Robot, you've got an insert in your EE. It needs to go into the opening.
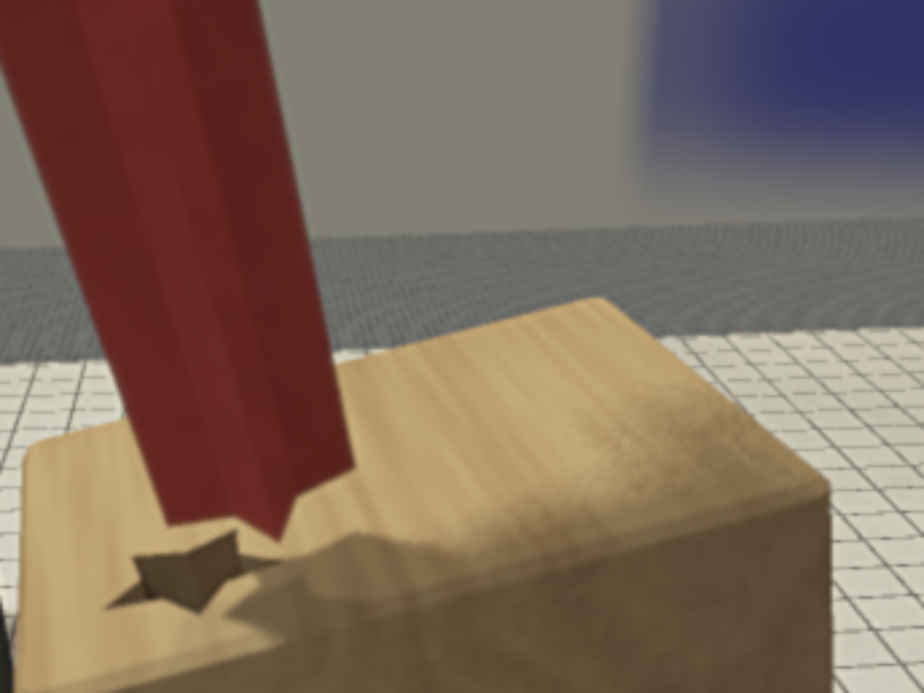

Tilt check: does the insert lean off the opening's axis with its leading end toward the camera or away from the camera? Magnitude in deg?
away, 18.0 degrees
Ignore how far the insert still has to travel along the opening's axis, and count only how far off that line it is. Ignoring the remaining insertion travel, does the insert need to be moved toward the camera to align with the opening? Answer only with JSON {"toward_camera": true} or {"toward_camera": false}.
{"toward_camera": false}
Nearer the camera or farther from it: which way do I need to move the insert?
Farther from it.
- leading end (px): (256, 484)
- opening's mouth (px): (190, 573)
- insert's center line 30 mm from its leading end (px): (164, 161)
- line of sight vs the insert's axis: 50.2 degrees
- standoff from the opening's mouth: 9.8 mm
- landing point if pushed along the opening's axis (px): (283, 583)
